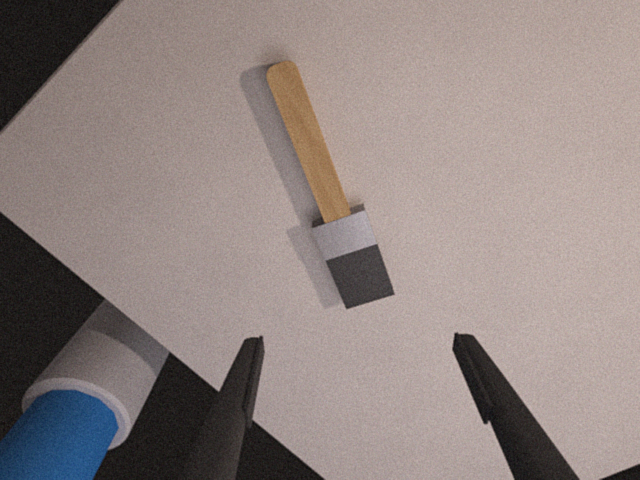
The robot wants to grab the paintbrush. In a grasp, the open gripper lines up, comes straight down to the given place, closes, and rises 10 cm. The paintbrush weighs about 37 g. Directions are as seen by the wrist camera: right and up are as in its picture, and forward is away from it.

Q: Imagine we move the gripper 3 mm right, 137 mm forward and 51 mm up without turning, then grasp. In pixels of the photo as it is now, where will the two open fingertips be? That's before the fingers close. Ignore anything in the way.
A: (296, 217) and (390, 215)

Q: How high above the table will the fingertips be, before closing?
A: 4 mm

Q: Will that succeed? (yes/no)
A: yes

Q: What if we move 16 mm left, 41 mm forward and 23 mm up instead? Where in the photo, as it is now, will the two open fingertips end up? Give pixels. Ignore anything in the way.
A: (241, 267) and (386, 264)

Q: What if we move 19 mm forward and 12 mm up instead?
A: (272, 300) and (437, 297)

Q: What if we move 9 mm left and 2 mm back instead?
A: (235, 345) and (427, 342)

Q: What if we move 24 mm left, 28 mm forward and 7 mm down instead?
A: (215, 342) and (371, 340)

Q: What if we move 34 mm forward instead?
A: (275, 323) and (426, 320)

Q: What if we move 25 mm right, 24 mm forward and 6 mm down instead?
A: (334, 343) and (495, 340)

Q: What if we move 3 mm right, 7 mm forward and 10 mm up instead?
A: (275, 310) and (454, 307)
